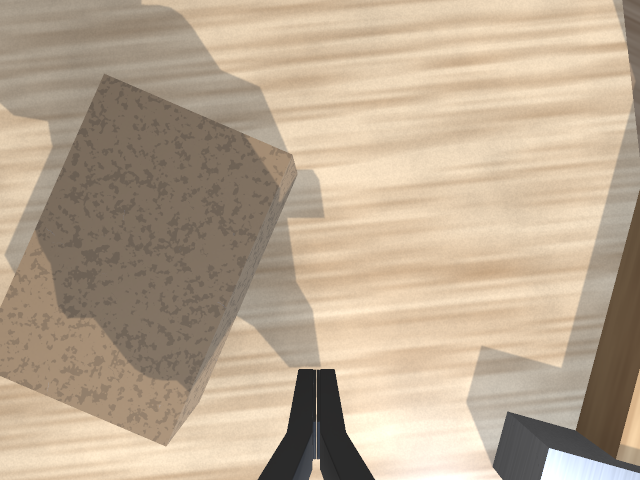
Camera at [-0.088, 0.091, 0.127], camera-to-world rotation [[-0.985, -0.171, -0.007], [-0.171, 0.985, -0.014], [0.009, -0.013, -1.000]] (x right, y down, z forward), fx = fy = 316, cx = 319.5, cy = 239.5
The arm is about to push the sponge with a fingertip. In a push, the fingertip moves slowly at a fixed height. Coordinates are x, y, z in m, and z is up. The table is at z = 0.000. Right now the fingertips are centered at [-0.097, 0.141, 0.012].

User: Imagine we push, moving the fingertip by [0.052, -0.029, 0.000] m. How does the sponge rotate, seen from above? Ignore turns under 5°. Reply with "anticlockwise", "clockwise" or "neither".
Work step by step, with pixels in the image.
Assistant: The push goes from [316, 387] to [187, 281].
In the image, it goes mostly left.
The center of mass is at [157, 257].
The push's line passes through the center of mass.
Pushing left, through the center of mass, slides it with almost no turn.
Answer: neither
